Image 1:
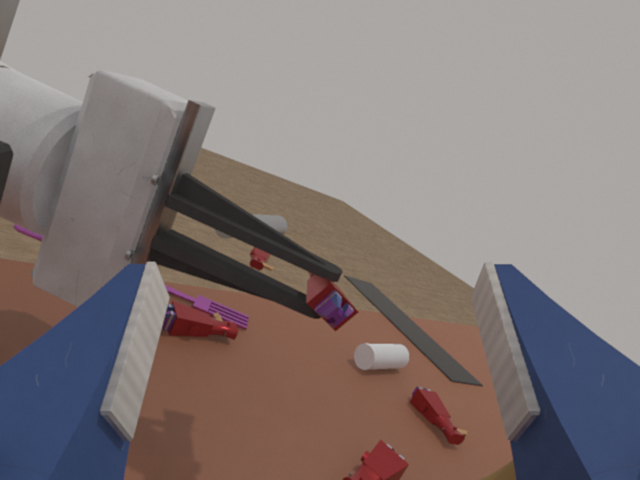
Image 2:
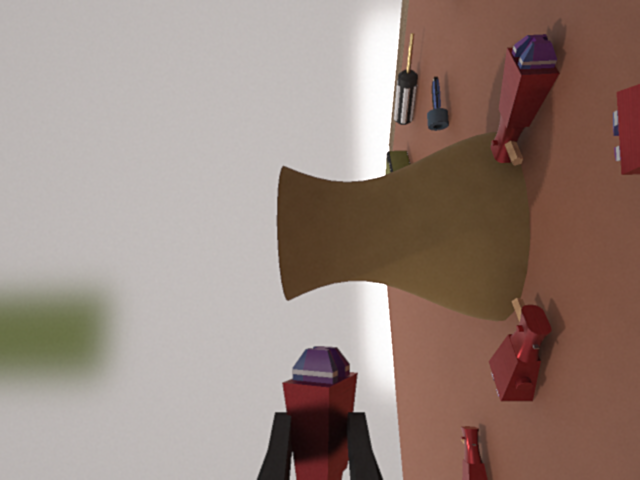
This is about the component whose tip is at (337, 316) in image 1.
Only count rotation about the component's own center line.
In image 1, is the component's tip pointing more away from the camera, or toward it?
Toward
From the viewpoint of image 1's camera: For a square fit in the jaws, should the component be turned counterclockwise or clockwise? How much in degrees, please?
Counterclockwise, 26°
